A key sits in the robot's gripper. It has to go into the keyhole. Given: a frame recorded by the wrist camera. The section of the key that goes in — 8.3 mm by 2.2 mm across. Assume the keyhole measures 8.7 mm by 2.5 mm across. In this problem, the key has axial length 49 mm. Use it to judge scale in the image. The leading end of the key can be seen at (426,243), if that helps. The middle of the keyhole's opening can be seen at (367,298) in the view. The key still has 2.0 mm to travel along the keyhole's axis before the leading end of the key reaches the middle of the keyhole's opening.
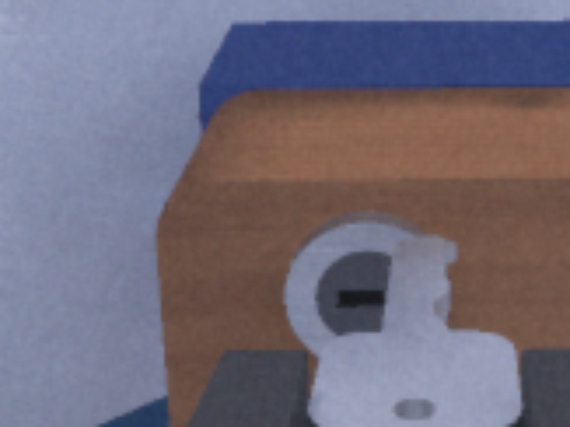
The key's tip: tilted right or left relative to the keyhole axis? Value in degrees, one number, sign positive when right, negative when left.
+2

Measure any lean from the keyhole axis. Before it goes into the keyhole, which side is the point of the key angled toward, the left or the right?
It's angled toward the right.

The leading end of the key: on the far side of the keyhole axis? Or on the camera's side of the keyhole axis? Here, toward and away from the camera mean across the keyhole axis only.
Camera's side

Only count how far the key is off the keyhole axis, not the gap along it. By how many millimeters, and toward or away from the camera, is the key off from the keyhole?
9.3 mm toward the camera.

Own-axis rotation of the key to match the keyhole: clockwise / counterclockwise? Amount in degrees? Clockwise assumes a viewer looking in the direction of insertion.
Clockwise, 1°

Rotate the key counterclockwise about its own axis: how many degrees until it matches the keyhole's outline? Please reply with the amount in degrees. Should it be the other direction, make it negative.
-1

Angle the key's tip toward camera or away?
toward
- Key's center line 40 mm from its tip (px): (416,396)
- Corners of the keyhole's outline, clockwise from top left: (335,290), (399,289), (399,306), (336,307)
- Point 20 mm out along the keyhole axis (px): (361,377)
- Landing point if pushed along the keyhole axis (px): (425,236)
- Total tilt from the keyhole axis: 4°
